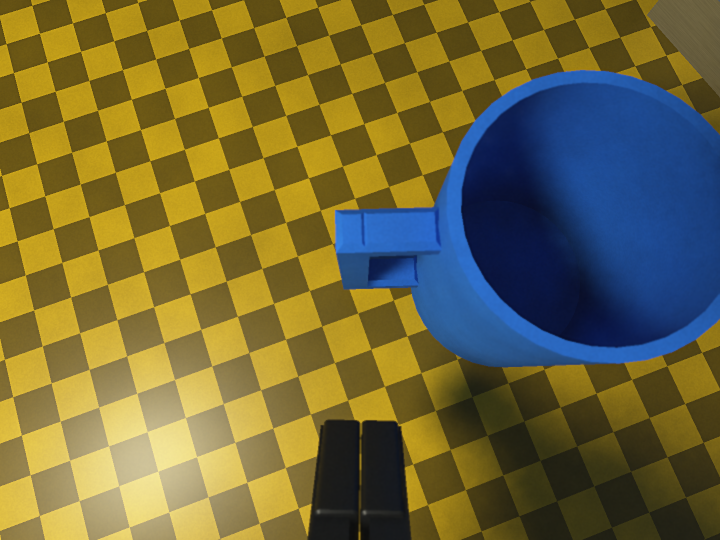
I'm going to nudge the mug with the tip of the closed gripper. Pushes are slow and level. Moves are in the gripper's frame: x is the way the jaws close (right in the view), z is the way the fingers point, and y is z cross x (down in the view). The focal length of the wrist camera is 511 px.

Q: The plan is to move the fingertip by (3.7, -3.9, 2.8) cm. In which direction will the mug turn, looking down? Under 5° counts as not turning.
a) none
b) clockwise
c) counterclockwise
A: a

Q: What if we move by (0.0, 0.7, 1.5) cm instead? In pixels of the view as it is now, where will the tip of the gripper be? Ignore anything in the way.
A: (360, 431)

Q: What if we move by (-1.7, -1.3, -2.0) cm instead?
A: (286, 472)

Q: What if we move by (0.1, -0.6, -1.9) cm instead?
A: (364, 488)

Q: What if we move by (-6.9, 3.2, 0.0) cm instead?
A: (129, 526)

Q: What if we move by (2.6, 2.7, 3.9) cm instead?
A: (433, 429)

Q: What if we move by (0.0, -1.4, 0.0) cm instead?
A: (361, 408)

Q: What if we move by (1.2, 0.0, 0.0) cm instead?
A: (405, 450)

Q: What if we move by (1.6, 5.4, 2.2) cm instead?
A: (403, 518)
